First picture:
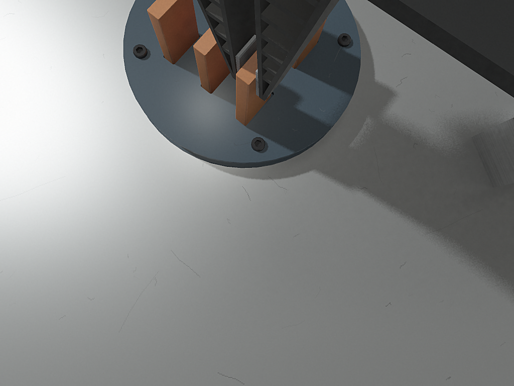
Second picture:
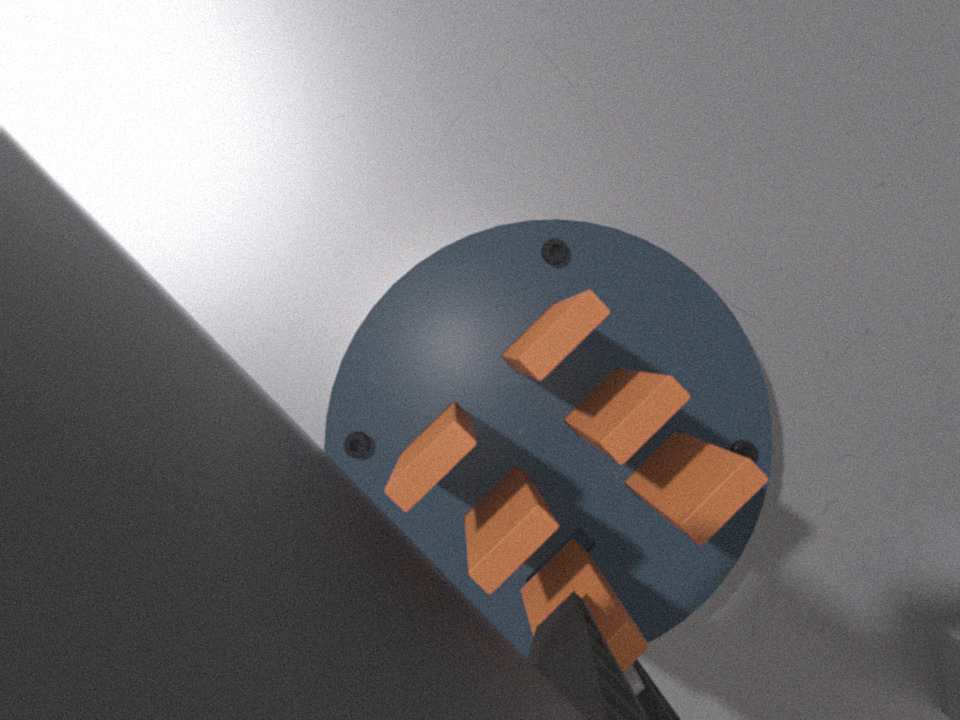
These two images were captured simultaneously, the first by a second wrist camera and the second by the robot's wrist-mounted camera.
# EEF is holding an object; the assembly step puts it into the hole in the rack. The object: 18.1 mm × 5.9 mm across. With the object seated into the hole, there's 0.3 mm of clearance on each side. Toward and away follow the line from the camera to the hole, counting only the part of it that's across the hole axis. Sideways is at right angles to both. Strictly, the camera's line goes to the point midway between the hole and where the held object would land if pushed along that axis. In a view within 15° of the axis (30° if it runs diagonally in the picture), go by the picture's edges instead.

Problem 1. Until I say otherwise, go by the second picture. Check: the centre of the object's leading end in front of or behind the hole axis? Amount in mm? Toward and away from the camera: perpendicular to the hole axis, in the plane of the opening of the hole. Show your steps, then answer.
The second picture: tip at (554, 572), hole at (560, 562)
The first picture: tip at (253, 107), hole at (256, 104)
Let g be the gap along the axis, d the offset away from the second picture's camera, and s the offset to the right in the second picture
s ≈ -2.3 mm
In the second picture it looks 1.3 mm out along the axis: 0.42 g + 0.91 d + 0.02 s = 1.3
In the first picture it looks -1.5 mm out along the axis: 0.39 g - 0.7 d + 0.6 s = -1.5
Solving: g = 1.3 mm, d = 0.9 mm
=> Behind, 0.9 mm
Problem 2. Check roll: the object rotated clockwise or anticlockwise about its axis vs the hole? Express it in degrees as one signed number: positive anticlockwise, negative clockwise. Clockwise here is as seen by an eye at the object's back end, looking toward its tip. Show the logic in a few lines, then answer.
Across its tip, its midline runs from (527, 598) to (581, 545)
Matched to the hole, that would run from (527, 598) to (581, 545)
So it's rolled about 0°
=> 0
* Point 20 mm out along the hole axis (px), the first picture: (259, 83)
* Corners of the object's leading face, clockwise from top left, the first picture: (260, 88), (270, 96), (245, 126), (235, 118)
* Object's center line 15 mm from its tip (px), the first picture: (255, 92)
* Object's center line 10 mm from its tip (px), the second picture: (563, 591)
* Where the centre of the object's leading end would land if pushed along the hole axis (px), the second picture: (553, 569)
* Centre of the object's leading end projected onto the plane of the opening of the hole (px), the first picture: (253, 108)
